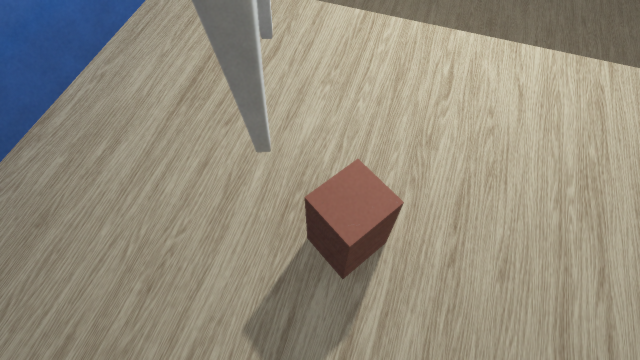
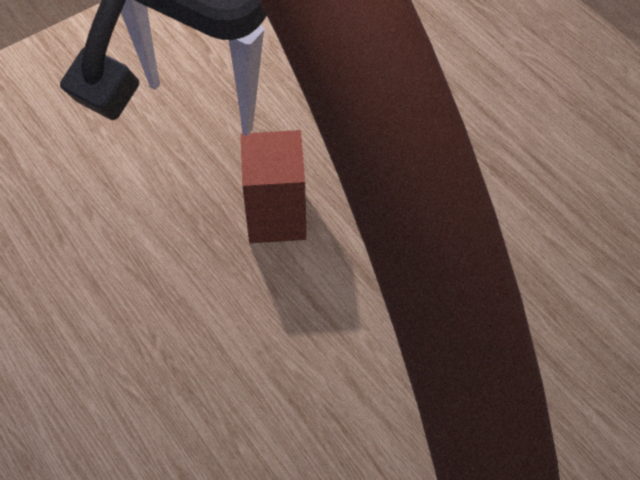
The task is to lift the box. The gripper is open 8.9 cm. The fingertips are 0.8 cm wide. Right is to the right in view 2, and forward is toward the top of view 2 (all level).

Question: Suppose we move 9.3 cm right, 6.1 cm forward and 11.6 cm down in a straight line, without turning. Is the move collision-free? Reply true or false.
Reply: true
